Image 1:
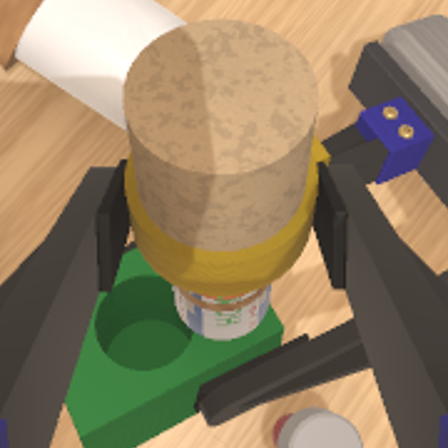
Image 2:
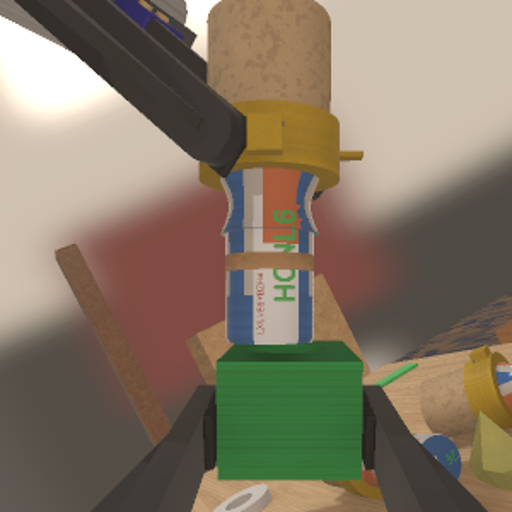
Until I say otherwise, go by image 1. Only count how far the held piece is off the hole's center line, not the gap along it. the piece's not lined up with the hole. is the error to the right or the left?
to the right
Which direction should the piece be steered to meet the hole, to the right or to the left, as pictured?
It should be steered to the left.
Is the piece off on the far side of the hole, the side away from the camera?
Yes
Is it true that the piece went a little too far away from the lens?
Yes
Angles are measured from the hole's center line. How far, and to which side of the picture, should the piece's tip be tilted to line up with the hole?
2° to the left
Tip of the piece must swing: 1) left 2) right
1
